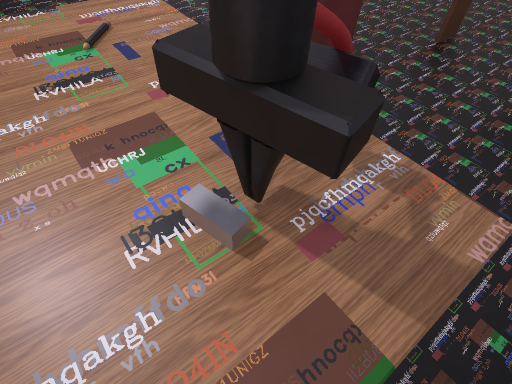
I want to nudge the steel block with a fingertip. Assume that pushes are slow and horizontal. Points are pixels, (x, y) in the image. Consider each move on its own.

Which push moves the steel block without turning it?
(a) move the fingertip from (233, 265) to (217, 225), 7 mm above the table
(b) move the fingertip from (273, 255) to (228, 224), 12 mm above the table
(b)
